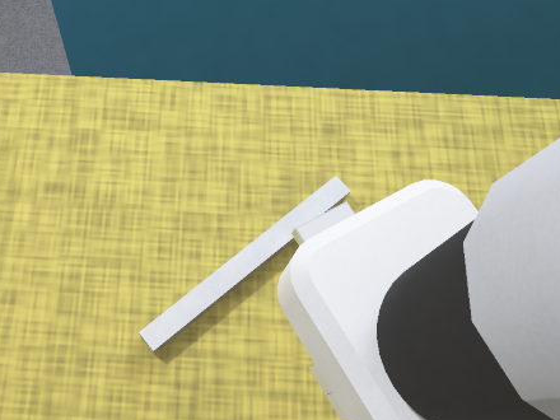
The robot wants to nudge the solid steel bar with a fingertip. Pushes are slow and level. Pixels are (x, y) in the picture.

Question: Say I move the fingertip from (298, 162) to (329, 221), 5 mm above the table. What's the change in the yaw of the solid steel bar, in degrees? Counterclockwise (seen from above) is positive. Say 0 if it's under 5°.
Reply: -17
